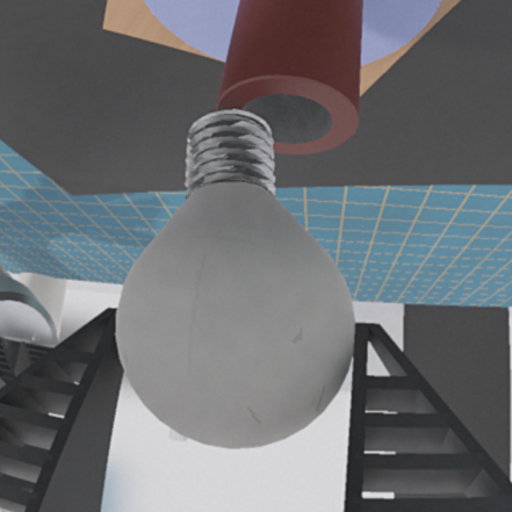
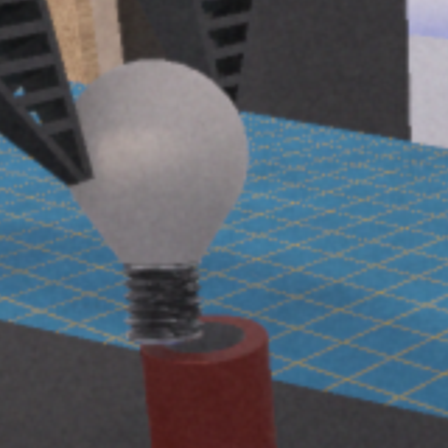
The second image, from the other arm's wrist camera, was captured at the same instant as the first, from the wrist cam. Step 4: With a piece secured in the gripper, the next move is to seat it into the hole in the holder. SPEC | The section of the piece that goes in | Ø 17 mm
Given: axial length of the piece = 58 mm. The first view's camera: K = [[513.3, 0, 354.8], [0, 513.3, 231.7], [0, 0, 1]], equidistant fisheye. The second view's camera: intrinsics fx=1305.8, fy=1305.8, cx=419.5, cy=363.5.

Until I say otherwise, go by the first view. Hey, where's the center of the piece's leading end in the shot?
[230, 133]
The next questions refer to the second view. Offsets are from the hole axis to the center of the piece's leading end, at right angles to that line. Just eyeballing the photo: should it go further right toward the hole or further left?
It should go further right.
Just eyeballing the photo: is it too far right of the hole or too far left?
It's too far left.
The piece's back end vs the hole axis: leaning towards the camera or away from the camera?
away
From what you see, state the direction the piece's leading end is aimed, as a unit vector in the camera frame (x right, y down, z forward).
[0.01, 0.98, 0.21]
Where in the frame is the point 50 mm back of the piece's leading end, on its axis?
[153, 102]
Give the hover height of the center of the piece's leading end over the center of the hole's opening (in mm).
3.5 mm
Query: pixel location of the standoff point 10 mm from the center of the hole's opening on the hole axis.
[200, 295]
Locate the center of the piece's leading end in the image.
[165, 337]
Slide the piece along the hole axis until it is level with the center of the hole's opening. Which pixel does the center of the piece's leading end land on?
[166, 352]
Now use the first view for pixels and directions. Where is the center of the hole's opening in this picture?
[286, 120]
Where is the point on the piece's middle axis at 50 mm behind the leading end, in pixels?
[240, 394]
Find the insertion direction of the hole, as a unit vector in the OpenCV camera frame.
[0.04, -0.94, 0.35]
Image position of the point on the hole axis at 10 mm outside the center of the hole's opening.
[281, 165]
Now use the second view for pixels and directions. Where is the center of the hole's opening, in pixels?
[204, 337]
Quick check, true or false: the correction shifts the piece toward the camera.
False
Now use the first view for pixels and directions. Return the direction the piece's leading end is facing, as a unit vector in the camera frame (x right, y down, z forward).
[-0.14, -0.89, 0.44]
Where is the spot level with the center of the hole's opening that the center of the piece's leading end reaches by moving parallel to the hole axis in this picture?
[232, 118]
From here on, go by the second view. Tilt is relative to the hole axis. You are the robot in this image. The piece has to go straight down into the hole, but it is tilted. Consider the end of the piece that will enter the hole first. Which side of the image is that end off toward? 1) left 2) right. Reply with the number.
1
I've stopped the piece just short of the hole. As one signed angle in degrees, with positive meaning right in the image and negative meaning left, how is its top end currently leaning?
3°
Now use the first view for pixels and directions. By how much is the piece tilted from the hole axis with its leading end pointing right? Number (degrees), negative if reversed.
-8
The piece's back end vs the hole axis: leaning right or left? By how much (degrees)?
right, 8°
